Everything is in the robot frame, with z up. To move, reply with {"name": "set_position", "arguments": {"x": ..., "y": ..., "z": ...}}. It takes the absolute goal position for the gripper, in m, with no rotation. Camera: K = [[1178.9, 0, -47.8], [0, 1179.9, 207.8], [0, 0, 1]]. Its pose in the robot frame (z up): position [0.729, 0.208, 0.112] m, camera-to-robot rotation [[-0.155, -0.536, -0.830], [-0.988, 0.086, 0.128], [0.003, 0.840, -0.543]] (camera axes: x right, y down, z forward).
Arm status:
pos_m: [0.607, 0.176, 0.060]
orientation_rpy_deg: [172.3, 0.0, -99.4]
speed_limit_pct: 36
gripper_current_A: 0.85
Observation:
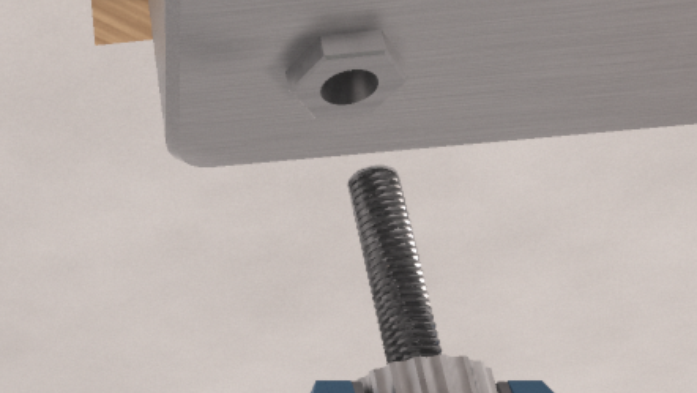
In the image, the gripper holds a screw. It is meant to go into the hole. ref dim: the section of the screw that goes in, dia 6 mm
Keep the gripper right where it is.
{"name": "set_position", "arguments": {"x": 0.607, "y": 0.176, "z": 0.060}}
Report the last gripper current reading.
0.85 A
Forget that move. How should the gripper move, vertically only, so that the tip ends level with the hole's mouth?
{"name": "set_position", "arguments": {"x": 0.607, "y": 0.176, "z": 0.046}}
